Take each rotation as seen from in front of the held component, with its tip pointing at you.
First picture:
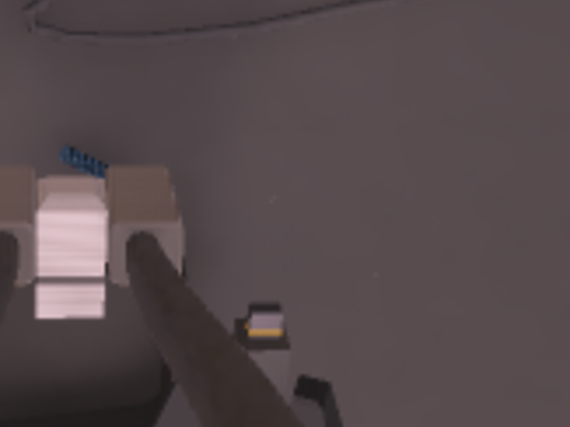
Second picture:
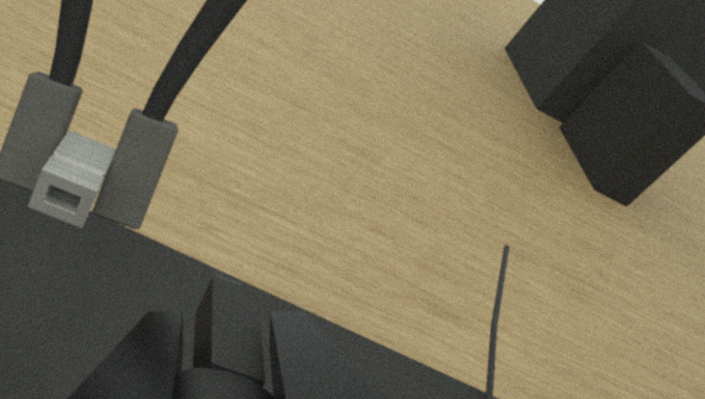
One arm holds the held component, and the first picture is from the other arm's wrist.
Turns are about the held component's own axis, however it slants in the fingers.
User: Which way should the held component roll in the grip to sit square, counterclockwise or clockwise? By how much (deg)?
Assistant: 23° clockwise
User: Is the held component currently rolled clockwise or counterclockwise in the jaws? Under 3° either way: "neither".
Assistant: counterclockwise
